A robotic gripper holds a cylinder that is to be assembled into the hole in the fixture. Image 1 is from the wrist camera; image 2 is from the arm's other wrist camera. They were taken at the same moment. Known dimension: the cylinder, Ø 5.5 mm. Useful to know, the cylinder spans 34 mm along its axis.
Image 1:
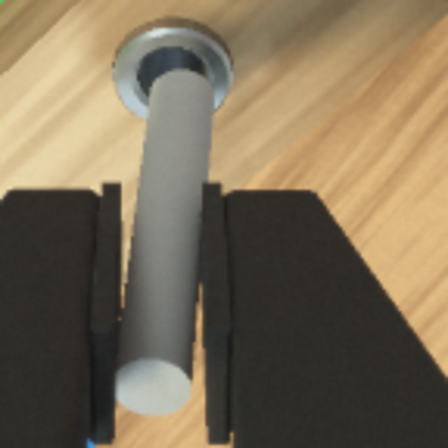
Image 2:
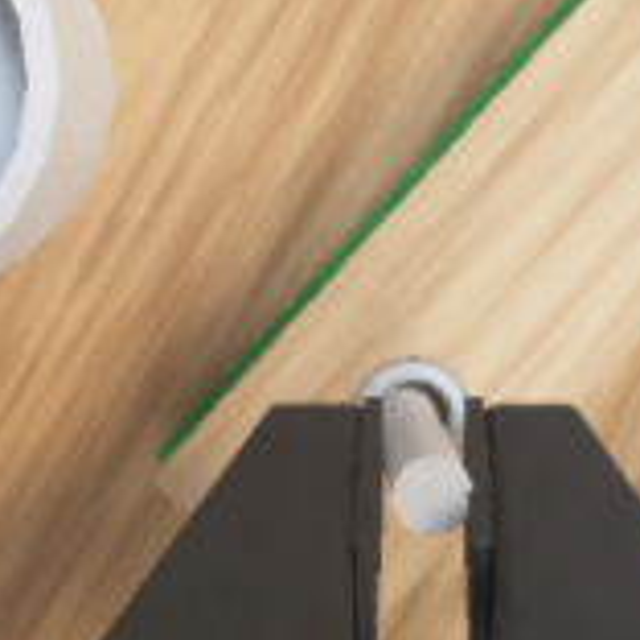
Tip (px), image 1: [182, 96]
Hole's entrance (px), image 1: [172, 80]
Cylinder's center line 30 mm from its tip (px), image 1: [156, 343]
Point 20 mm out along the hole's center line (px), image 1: [173, 231]
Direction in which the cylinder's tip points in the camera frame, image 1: [0.06, -0.59, 0.80]
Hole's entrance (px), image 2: [413, 417]
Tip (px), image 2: [404, 420]
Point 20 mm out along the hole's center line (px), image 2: [412, 456]
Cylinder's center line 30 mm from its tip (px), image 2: [428, 484]
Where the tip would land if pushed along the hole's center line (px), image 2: [404, 416]
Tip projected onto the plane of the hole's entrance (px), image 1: [182, 81]

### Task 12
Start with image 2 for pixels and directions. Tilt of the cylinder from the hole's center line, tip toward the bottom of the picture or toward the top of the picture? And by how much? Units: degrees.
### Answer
0°

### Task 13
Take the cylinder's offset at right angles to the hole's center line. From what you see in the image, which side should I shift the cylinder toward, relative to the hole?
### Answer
The right

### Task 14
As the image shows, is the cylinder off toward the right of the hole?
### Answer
No

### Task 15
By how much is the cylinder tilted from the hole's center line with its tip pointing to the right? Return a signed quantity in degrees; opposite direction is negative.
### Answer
-4

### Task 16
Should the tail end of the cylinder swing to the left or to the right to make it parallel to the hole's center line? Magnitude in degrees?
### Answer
Left, 4°
